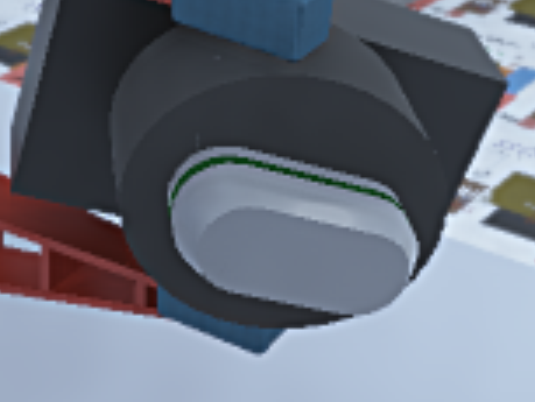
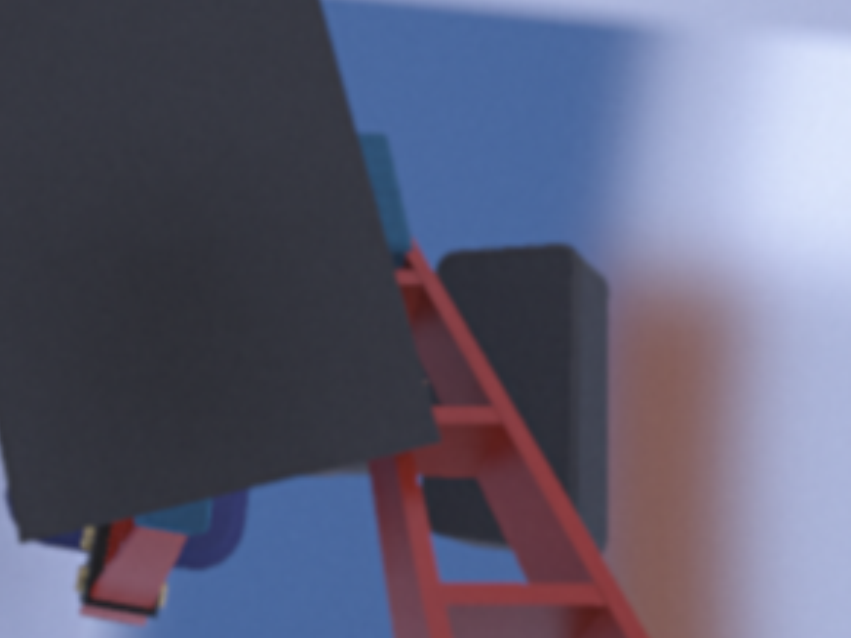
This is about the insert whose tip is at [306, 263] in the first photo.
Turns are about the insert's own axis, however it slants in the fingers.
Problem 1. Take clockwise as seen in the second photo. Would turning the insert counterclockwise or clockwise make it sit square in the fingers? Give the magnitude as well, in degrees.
14 degrees clockwise
